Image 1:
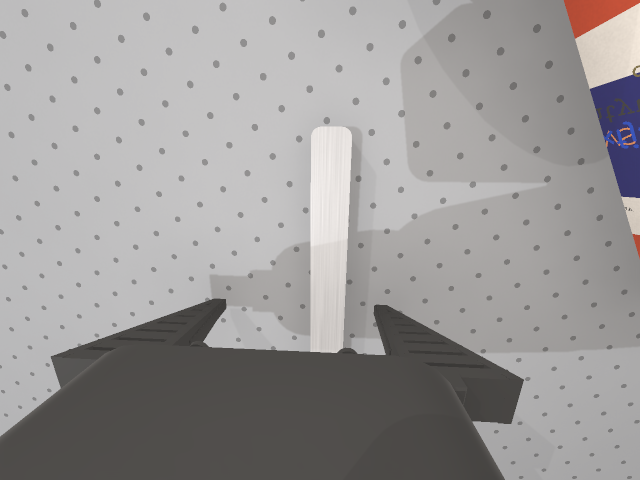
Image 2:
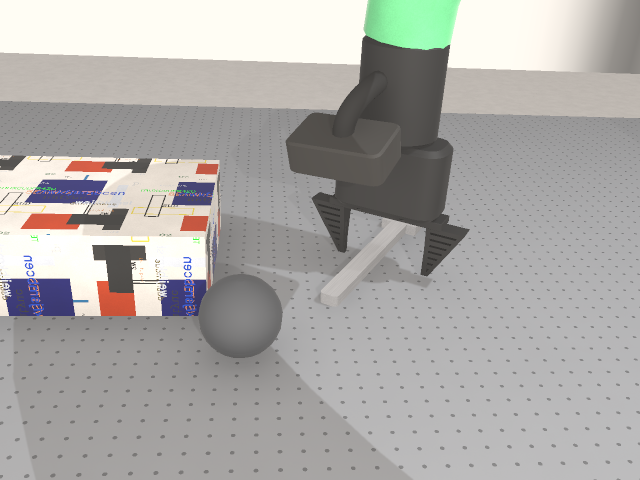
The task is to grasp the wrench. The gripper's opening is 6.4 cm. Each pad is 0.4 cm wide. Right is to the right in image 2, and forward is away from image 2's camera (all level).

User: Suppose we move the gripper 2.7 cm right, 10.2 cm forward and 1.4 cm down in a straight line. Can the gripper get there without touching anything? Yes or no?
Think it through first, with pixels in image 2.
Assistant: Path of the gripper's tip: (382, 262) to (400, 222)
Height above the table: 0.4 cm to -0.9 cm
After 3.4 cm, a finger hits the table at (354, 237).
Answer: No
